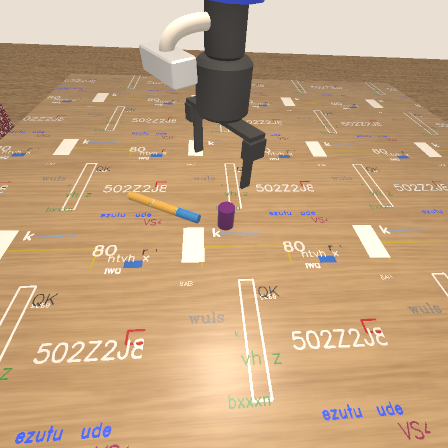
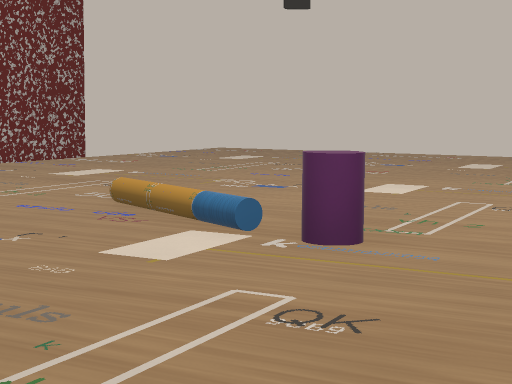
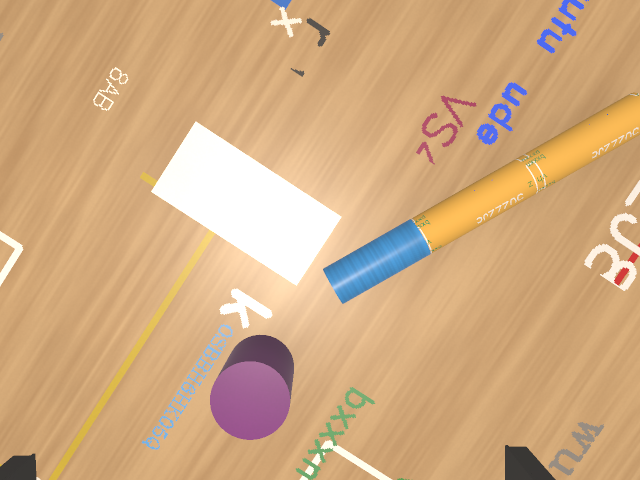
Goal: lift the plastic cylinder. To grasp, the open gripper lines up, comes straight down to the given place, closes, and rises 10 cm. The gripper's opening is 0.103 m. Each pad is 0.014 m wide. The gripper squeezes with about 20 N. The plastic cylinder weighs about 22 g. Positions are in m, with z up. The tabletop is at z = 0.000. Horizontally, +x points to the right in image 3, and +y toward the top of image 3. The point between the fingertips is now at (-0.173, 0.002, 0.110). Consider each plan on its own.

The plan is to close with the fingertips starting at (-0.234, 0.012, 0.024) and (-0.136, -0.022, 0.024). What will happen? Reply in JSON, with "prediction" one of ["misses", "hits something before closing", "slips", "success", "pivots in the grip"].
{"prediction": "success"}

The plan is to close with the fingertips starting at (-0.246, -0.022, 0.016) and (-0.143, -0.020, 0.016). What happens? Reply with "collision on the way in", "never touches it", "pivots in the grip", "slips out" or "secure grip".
slips out

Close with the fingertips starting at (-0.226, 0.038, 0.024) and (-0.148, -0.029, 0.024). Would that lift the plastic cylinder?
Yes.

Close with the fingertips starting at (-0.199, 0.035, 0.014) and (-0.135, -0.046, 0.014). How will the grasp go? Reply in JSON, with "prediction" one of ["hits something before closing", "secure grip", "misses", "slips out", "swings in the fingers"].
{"prediction": "slips out"}

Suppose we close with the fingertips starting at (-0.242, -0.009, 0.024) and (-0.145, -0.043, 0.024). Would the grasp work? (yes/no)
no

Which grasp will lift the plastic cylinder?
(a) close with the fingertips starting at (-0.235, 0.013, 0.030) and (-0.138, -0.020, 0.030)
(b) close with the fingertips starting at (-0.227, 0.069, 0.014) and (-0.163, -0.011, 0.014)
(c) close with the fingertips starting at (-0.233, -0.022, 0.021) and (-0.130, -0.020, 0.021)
(a)

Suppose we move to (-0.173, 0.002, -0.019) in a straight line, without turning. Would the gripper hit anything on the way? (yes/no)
yes
